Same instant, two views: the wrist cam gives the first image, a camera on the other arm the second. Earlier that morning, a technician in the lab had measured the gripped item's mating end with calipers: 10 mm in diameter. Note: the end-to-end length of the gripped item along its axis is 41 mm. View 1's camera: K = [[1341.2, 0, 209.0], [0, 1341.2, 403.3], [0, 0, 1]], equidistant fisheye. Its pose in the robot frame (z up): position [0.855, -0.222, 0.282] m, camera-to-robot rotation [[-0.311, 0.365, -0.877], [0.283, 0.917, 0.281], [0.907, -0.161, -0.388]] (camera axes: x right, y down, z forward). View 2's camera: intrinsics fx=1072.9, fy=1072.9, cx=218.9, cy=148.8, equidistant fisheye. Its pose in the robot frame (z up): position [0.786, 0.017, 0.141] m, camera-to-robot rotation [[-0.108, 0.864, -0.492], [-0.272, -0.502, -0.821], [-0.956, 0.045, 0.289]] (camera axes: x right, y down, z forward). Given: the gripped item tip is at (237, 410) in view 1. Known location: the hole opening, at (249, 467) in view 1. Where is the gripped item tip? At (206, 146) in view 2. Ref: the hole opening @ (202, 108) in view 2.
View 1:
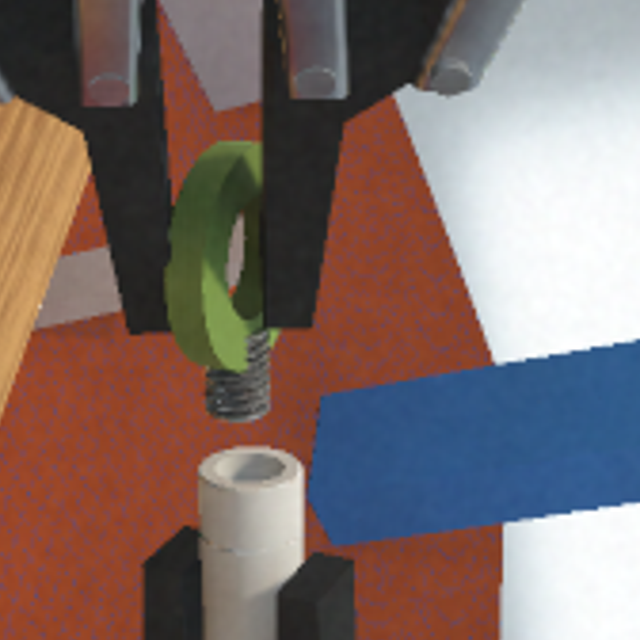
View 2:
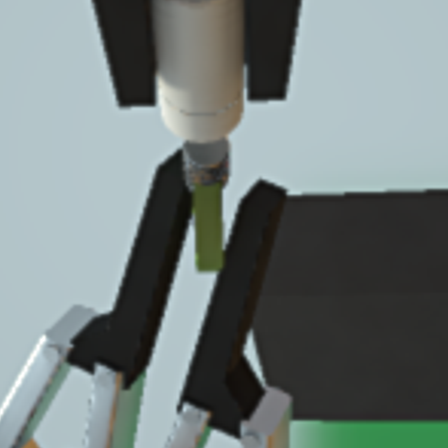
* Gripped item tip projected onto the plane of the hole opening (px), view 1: (238, 473)
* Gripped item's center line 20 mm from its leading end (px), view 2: (206, 190)
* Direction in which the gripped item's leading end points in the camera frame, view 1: [0.01, 0.93, 0.37]
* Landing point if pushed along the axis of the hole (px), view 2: (205, 119)
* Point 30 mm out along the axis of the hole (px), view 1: (245, 281)
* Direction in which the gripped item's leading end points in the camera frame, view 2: [0.01, -0.49, -0.87]

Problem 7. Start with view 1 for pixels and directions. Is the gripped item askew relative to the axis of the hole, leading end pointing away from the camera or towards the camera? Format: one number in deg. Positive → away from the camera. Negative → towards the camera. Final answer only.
0
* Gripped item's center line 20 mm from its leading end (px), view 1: (236, 282)
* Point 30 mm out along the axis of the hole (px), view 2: (205, 179)

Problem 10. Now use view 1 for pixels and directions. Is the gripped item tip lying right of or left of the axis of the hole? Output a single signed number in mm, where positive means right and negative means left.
-2

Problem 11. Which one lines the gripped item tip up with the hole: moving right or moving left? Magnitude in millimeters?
2 mm right
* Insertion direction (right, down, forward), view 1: [0.03, 0.93, 0.37]
